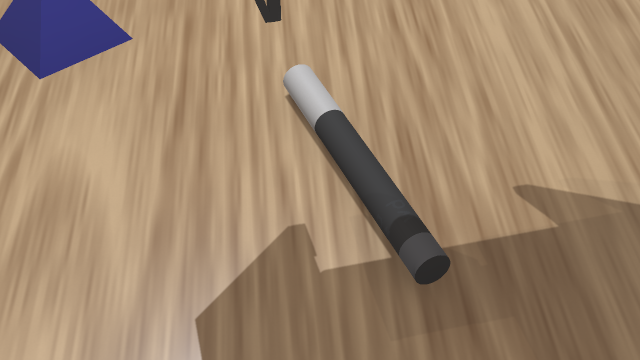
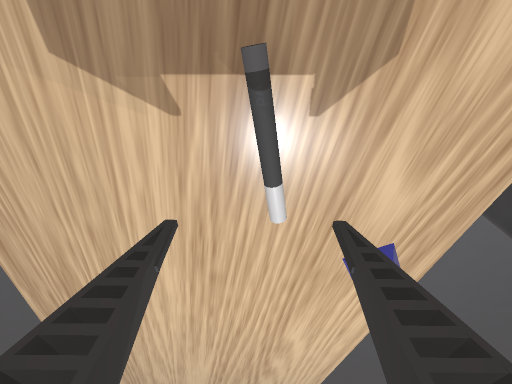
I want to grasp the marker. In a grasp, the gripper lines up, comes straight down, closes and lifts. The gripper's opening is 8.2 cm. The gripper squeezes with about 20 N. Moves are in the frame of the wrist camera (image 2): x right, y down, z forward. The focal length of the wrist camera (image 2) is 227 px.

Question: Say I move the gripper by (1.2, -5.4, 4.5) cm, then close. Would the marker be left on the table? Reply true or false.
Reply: true

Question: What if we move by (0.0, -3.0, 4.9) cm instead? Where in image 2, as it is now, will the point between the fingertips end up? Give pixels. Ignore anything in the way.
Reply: (255, 173)

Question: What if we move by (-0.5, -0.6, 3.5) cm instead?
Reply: (247, 206)

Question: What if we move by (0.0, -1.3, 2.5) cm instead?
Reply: (255, 196)

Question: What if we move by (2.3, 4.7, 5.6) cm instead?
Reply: (285, 273)
